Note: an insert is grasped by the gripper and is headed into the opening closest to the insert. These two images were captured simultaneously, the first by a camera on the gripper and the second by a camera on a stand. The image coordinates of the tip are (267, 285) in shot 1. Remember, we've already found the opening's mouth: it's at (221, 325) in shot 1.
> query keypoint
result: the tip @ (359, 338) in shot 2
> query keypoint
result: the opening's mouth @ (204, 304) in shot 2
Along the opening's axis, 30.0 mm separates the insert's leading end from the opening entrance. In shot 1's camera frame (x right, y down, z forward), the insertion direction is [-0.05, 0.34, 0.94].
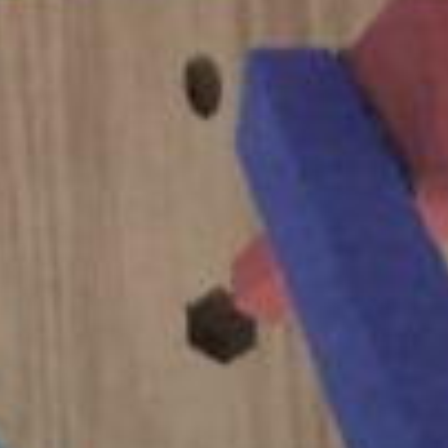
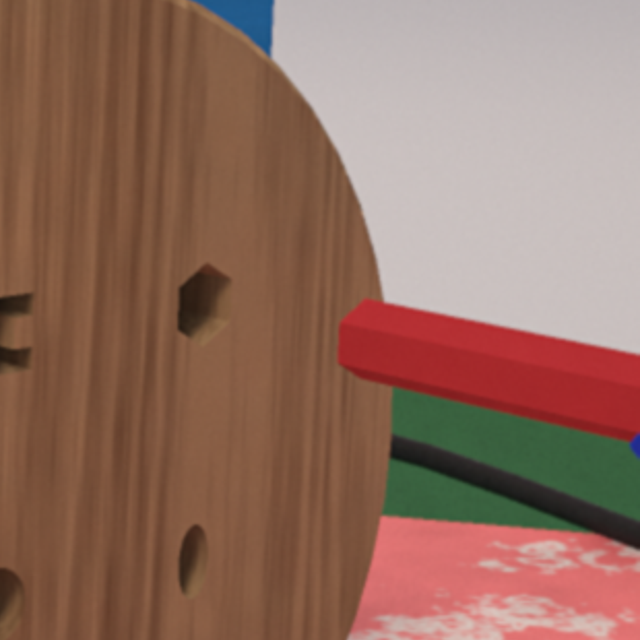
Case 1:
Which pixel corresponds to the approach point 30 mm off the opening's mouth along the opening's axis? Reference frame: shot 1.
(268, 285)
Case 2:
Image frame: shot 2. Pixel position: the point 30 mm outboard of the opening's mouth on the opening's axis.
(359, 338)
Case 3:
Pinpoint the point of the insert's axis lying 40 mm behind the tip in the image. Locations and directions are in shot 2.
(596, 390)
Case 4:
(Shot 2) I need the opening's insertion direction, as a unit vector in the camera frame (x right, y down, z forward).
[-0.60, -0.19, 0.78]
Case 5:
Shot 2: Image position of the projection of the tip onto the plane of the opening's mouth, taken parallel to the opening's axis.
(205, 304)
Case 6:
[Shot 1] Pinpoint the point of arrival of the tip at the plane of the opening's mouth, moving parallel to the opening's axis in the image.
(220, 325)
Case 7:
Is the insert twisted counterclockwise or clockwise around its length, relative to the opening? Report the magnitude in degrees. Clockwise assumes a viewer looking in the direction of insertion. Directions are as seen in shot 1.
0 deg
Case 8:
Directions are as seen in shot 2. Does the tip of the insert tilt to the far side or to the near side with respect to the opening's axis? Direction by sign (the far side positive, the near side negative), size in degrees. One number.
0
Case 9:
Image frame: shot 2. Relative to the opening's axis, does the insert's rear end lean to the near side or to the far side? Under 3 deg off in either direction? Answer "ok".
ok
